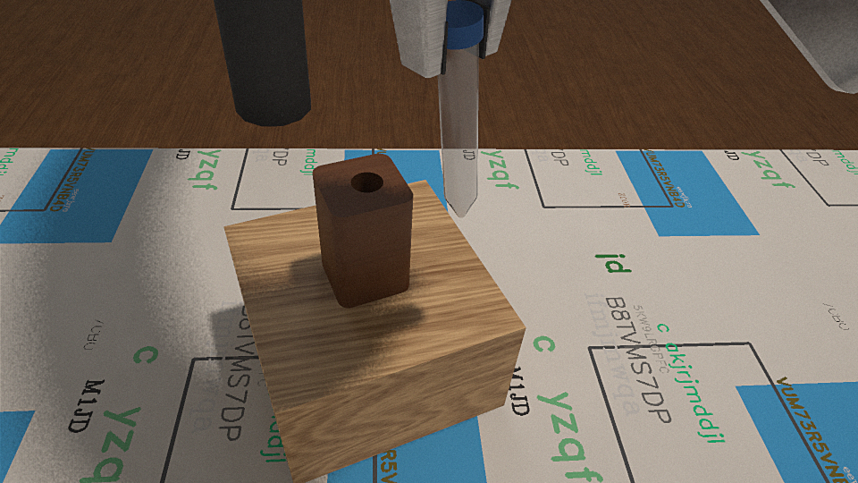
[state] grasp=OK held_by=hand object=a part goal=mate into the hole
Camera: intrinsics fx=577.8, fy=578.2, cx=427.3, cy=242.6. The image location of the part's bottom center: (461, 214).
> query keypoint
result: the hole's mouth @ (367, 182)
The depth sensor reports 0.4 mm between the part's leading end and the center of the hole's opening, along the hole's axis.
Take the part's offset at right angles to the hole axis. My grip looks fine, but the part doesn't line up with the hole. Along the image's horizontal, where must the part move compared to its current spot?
To the left of it.

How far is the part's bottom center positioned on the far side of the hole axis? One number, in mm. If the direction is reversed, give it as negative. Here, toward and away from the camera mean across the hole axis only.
-17.5

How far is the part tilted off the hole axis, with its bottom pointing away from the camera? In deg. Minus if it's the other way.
+6

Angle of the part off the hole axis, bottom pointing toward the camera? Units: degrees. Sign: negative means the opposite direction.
-6

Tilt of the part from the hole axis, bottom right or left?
right

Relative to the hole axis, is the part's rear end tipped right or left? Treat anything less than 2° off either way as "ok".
left

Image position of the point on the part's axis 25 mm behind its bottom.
(460, 166)

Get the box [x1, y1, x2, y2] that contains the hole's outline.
[350, 172, 383, 192]

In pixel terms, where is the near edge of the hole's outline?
(365, 192)

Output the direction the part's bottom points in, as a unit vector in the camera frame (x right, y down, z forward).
[0.06, 0.64, 0.77]

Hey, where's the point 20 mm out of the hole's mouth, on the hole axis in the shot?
(366, 140)

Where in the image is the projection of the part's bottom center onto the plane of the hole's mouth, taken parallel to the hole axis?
(461, 215)

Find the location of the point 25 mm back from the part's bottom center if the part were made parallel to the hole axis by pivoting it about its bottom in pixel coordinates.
(467, 162)
